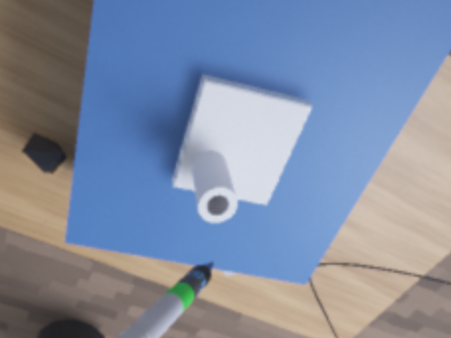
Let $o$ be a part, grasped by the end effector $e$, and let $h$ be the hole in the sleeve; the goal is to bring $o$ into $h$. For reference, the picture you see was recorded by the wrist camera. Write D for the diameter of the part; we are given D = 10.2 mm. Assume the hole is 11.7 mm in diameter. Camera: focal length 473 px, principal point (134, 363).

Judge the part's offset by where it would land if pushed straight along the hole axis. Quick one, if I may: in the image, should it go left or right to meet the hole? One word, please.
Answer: right
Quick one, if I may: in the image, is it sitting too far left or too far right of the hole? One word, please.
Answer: left
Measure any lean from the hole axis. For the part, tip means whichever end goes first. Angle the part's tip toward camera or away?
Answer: toward
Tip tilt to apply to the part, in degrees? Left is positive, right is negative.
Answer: +15°
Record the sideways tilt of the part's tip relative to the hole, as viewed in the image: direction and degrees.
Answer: Right, 15°
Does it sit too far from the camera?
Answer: Yes.
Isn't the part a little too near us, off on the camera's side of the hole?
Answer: No
